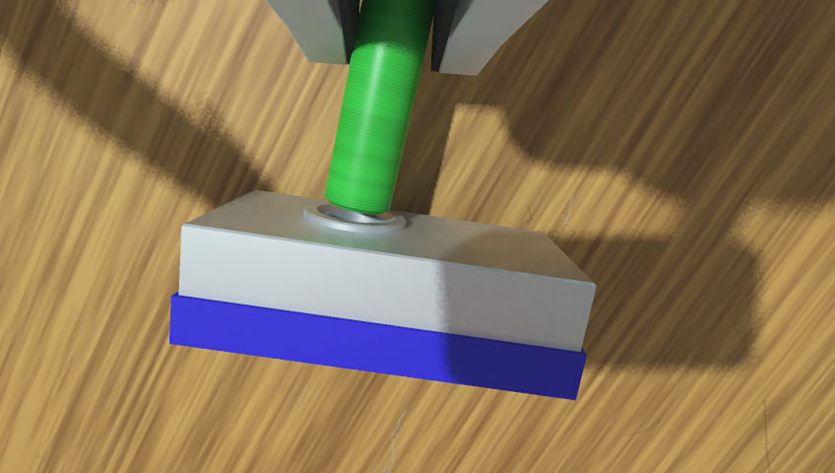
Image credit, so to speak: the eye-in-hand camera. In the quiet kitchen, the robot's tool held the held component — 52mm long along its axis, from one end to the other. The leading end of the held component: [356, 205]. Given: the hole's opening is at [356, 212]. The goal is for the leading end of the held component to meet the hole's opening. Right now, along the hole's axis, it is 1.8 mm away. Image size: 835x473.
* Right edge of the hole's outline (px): [389, 217]
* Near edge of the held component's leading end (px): [355, 212]
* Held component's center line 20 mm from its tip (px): [375, 116]
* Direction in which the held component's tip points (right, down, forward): [-0.23, 0.94, 0.24]
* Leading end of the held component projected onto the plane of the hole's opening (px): [355, 213]
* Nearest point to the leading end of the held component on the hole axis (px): [357, 204]
